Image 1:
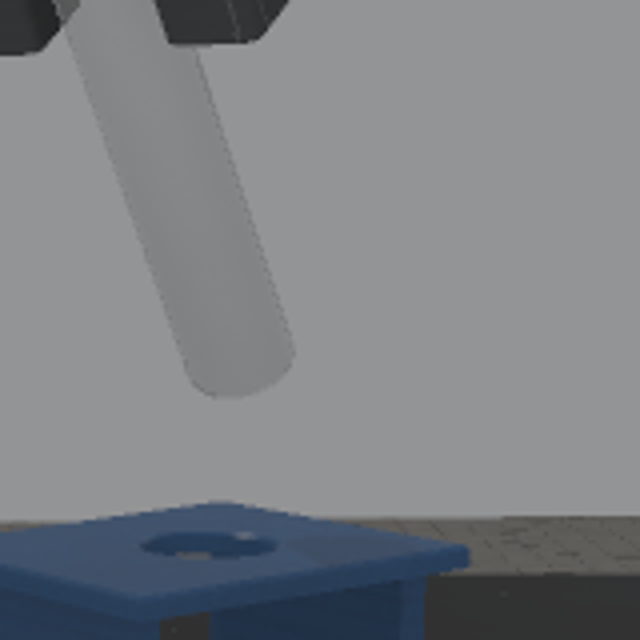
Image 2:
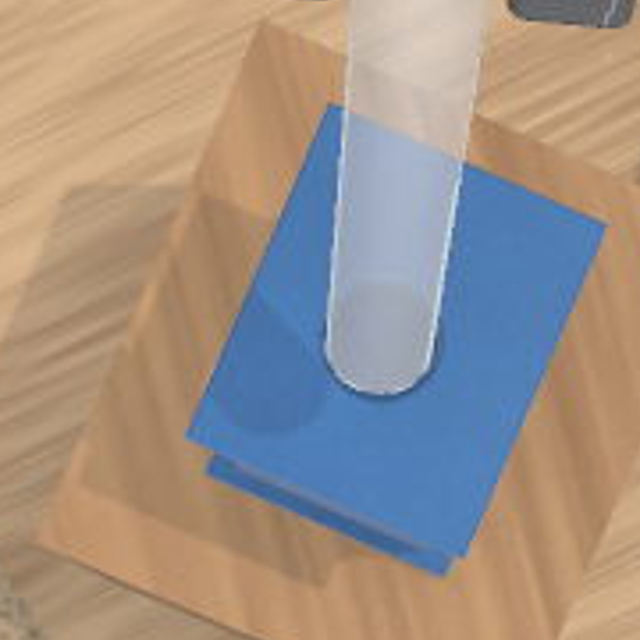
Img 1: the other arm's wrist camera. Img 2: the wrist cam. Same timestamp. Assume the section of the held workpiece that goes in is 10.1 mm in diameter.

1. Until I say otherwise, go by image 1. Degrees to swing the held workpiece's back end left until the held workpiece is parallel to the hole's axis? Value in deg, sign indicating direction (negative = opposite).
-15
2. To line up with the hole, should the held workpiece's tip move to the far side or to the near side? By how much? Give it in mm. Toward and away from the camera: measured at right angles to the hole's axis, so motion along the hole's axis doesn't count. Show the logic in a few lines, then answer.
Image 1: bottom at [243, 369], hole at [207, 544]
Image 2: bottom at [377, 358], hole at [381, 338]
Let g be the gap along the axis, d the offset away from image 1's camera, and s the offset to the right in image 1
s ≈ 3.2 mm
In image 1 it looks 16.7 mm out along the axis: 0.98 g + 0.18 d = 16.7
In image 2 it looks -1.8 mm out along the axis: 0.24 g - 0.82 d - 0.53 s = -1.8
Solving: g = 16.1 mm, d = 4.9 mm
So: near side, 4.9 mm
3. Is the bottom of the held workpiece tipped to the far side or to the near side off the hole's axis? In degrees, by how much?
far side, 28°
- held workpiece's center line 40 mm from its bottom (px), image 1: [120, 11]
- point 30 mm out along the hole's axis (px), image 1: [208, 227]
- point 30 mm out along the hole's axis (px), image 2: [394, 254]
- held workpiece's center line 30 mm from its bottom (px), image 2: [410, 82]
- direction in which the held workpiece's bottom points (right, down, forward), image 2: [-0.07, 0.52, 0.85]
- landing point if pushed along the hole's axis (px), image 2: [372, 393]
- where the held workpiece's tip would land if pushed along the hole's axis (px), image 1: [242, 535]
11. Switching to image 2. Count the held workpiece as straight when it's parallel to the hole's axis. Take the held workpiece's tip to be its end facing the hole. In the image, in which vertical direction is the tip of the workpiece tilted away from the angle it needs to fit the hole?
Down
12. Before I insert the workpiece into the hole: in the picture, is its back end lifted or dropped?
Lifted
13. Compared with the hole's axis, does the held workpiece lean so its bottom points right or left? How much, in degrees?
left, 3°
